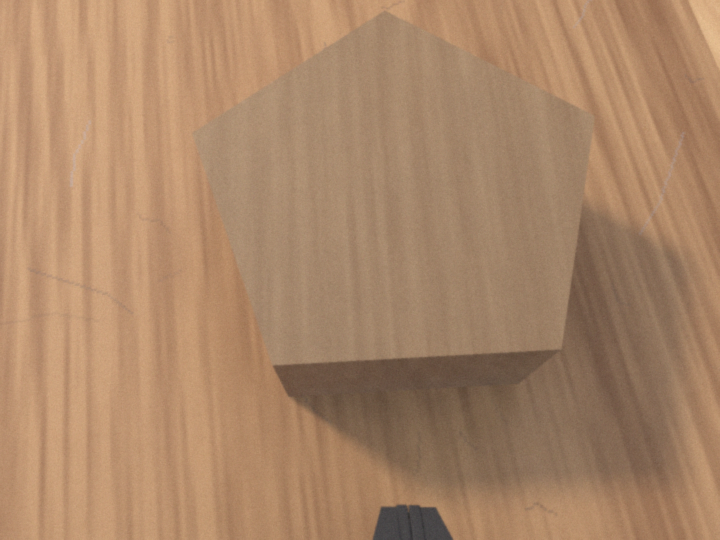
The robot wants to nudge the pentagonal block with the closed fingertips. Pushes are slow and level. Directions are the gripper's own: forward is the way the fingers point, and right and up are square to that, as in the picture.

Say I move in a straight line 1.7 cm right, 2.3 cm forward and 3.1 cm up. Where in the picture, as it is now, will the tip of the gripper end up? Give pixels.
(488, 325)

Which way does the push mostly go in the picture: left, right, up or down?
up

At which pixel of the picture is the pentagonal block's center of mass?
(396, 216)

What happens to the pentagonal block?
It slides, and turns counterclockwise by about 15° (seen from above).
